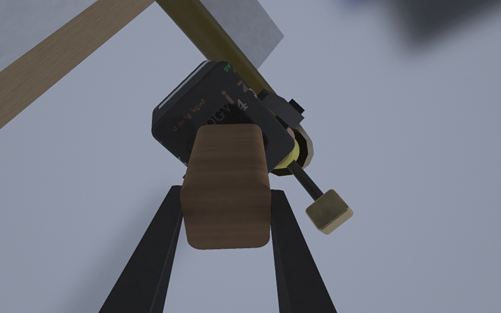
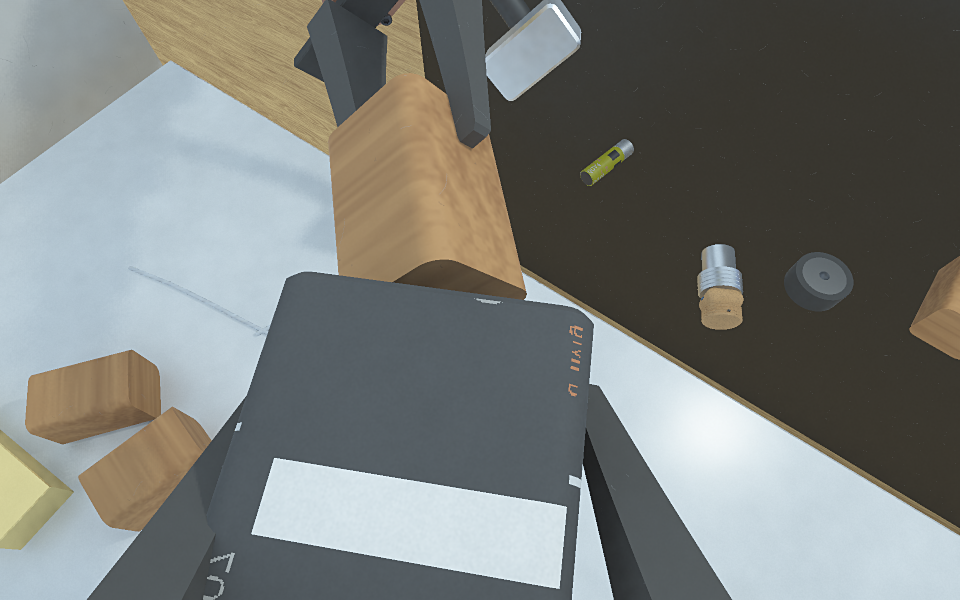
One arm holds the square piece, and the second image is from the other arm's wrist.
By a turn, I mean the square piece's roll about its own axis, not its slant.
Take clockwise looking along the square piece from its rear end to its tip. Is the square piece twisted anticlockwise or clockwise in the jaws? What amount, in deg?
anticlockwise, 5 degrees

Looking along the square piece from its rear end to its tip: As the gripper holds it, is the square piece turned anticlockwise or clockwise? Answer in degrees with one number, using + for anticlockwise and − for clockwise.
5

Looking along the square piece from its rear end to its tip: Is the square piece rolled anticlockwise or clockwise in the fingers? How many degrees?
anticlockwise, 5 degrees
